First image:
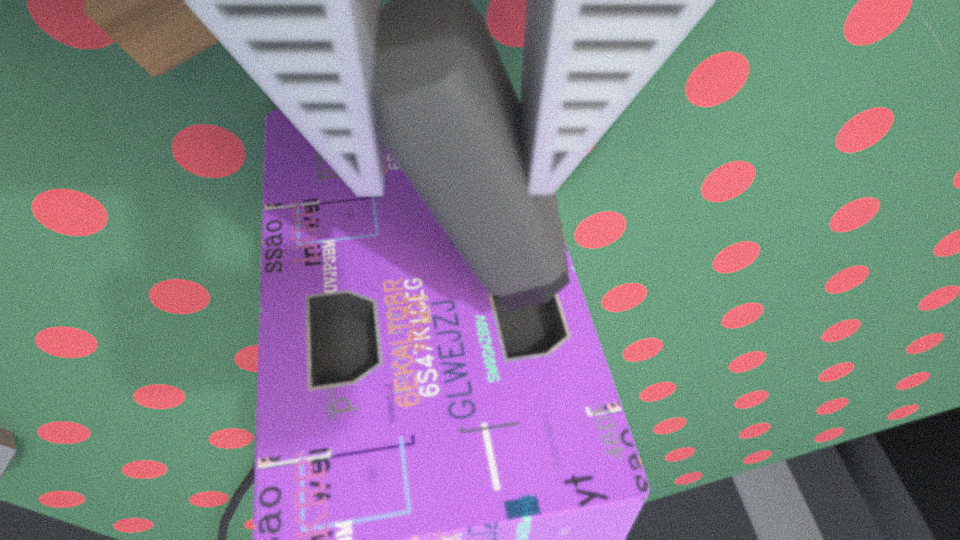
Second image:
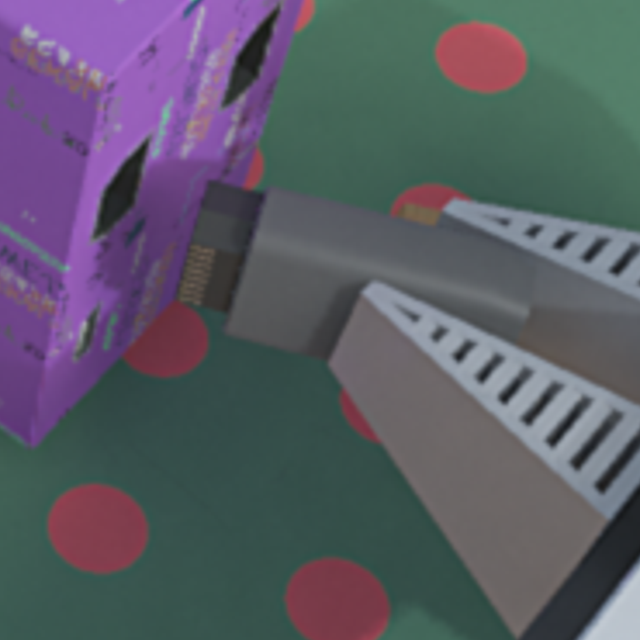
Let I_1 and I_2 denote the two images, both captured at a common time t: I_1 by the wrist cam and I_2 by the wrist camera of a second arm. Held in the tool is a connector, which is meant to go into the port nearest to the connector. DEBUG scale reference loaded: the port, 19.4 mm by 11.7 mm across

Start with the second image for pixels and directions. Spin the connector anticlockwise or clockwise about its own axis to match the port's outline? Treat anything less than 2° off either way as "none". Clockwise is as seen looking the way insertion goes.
anticlockwise

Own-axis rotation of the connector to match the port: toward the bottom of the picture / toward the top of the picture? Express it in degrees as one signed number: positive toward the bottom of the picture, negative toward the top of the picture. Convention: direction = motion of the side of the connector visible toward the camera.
8
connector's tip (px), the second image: (188, 245)
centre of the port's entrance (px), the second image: (119, 192)
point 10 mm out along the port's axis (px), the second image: (173, 227)

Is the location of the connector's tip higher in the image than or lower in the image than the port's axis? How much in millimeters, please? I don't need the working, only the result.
1.0 mm lower

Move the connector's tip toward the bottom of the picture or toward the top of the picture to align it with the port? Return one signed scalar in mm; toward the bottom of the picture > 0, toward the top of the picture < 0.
-1.0

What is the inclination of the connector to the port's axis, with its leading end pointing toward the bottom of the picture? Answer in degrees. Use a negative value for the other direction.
19

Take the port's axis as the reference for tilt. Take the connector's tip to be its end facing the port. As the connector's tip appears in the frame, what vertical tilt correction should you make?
Tip tilted up
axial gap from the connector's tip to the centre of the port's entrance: 13.5 mm
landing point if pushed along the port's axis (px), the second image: (116, 198)
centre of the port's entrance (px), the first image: (527, 310)
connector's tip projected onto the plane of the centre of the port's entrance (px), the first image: (529, 306)
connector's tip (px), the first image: (535, 259)

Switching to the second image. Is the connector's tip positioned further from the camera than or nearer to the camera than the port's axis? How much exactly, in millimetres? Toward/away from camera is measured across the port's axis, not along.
0.3 mm further
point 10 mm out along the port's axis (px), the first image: (531, 276)
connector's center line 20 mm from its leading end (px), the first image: (495, 186)

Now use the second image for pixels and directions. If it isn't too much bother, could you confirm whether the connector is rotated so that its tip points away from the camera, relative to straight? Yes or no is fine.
No

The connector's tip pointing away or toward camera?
toward
